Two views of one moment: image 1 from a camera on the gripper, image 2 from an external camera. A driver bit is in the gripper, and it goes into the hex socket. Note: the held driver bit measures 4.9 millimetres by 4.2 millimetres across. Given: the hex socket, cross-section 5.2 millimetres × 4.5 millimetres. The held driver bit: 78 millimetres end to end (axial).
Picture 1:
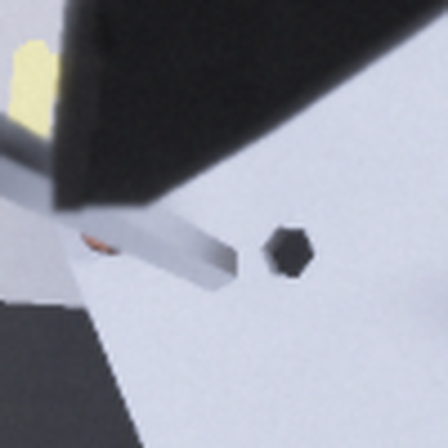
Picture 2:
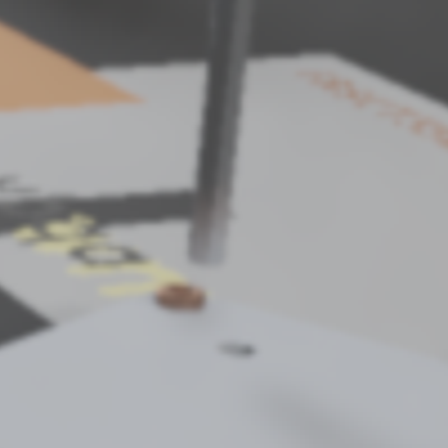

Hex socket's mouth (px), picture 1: [287, 252]
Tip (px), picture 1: [214, 265]
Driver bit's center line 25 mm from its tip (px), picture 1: [157, 236]
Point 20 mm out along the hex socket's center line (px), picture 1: [243, 232]
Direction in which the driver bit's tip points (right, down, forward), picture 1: [0.28, -0.03, 0.96]
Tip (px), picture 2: [205, 261]
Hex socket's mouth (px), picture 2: [235, 349]
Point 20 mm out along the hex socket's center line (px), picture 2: [247, 190]
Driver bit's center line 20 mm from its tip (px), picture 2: [222, 104]
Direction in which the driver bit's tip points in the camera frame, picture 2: [-0.04, 0.96, 0.26]
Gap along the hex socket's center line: 9.9 mm
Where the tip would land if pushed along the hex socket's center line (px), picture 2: [200, 338]
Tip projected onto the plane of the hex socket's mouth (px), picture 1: [237, 273]

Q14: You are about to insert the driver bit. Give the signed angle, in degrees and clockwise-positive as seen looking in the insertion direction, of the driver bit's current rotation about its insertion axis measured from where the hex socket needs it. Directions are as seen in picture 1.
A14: +21°

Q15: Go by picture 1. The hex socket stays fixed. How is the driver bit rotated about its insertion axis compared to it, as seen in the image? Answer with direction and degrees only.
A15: clockwise 21 degrees

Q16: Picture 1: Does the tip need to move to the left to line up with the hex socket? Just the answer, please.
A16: No

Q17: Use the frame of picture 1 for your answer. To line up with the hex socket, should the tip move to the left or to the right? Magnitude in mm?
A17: 4.7 mm right

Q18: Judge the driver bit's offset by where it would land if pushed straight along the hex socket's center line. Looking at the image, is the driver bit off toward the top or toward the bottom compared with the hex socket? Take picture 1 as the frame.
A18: It's off toward the bottom of the image.

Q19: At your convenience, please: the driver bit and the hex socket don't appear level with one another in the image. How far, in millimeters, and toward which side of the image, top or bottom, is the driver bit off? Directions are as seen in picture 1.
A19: Toward the bottom, 1.9 mm

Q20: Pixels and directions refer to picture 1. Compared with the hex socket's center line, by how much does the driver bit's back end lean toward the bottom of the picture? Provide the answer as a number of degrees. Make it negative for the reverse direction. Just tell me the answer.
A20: -1

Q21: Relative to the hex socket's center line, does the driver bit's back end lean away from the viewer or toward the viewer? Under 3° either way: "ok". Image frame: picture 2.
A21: ok
